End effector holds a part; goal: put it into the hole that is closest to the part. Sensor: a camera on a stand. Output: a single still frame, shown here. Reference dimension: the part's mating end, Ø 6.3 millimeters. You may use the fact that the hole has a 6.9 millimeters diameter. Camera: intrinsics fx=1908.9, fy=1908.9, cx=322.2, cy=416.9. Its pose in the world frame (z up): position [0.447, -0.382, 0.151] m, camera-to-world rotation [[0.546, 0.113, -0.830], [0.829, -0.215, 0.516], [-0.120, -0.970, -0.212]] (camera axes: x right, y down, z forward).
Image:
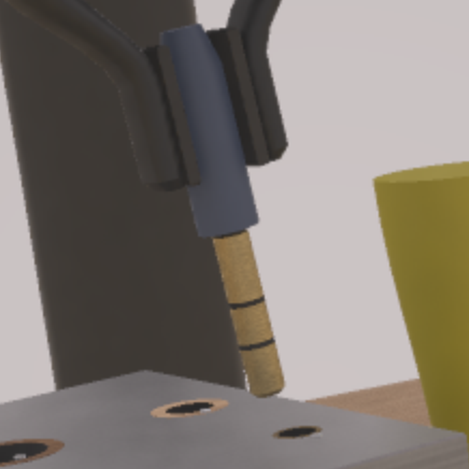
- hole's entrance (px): (297, 432)
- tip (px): (269, 393)
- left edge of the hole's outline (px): (277, 435)
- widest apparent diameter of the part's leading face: 25 px
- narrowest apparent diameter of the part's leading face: 6 px
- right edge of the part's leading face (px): (281, 391)
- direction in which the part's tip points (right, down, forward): [0.22, 0.94, 0.25]
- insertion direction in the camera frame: [0.12, 0.97, 0.21]
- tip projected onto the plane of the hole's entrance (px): (274, 432)
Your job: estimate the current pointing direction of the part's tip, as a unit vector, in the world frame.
[0.02, 0.11, -0.99]
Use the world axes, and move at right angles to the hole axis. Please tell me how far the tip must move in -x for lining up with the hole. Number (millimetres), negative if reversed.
-4.2
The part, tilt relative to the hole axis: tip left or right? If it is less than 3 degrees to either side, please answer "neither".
right
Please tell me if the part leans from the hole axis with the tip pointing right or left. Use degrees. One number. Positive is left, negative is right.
-6
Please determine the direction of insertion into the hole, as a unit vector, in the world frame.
[0.00, 0.00, -1.00]
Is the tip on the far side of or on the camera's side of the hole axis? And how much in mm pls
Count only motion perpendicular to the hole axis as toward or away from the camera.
2.5 mm to the far side
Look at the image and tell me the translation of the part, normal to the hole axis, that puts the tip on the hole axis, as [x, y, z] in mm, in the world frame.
[4.2, 2.2, 0.0]
